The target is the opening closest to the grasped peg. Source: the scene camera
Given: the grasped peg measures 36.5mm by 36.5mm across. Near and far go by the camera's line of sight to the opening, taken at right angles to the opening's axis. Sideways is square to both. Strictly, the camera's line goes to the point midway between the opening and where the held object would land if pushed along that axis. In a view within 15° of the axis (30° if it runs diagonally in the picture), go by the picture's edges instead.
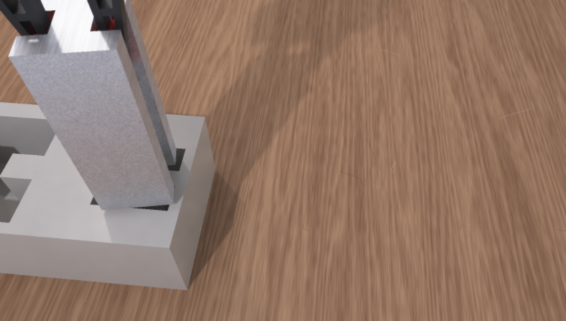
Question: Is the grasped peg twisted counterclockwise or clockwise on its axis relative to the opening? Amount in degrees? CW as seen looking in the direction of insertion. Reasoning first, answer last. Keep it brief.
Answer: Across its leading end, its midline runs from x=106, y=181 to x=174, y=175
Matched to the opening, that would run from x=108, y=175 to x=174, y=180
So it's rolled about 11° counterclockwise
So: Counterclockwise, 11 degrees
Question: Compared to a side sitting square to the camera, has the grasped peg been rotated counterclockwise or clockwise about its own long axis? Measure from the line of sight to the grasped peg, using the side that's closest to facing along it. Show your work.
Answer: Across its leading end, its midline runs from x=106, y=181 to x=174, y=175
Square to the camera, that would run from x=107, y=191 to x=172, y=165
So it's rolled about 23° clockwise
So: Clockwise
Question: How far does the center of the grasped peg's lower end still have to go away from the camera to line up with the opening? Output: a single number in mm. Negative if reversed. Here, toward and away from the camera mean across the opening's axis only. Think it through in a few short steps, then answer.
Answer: Leading end at x=140, y=178, opening at x=140, y=175
Gap along the axis ≈ 2.4 mm
Pushed straight in, it lands at x=141, y=181
Its miss has a component of 5.9 px toward the camera
Scale that way ≈ 1.43 px/mm
Offset = 5.9 / 1.43 = 4.1 mm
So: 4.1
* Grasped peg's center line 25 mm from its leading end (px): x=128, y=149
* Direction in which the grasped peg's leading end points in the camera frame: [0.00, 0.61, 0.79]
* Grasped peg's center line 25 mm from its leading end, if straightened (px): x=128, y=149
